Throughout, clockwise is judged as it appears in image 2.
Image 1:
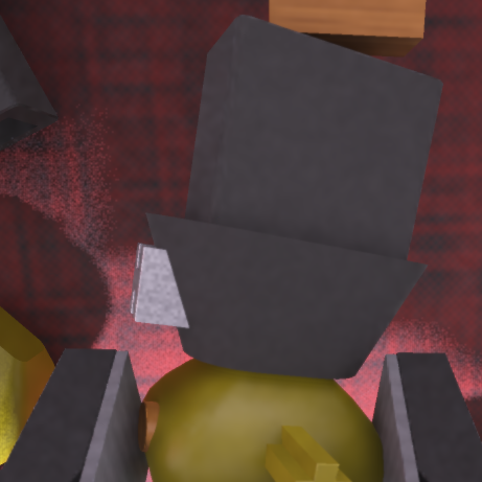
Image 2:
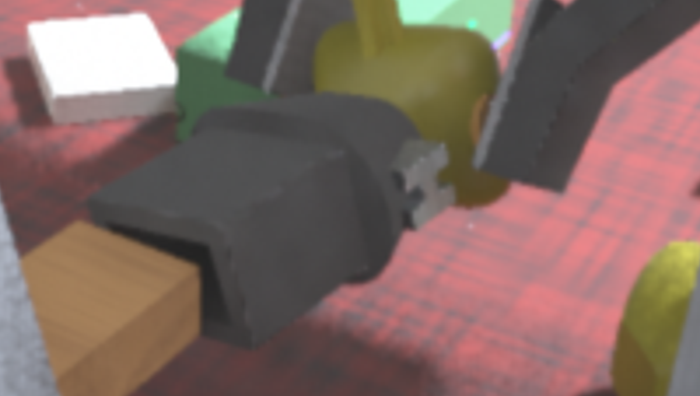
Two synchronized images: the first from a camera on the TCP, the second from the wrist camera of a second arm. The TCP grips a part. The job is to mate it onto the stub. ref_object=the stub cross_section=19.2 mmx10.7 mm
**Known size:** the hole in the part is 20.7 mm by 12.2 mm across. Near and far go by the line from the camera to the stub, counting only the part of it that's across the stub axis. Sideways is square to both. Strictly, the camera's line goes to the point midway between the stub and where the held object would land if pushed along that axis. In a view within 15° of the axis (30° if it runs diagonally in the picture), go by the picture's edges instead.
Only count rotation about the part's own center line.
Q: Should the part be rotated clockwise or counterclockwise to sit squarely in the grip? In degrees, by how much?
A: 18° clockwise
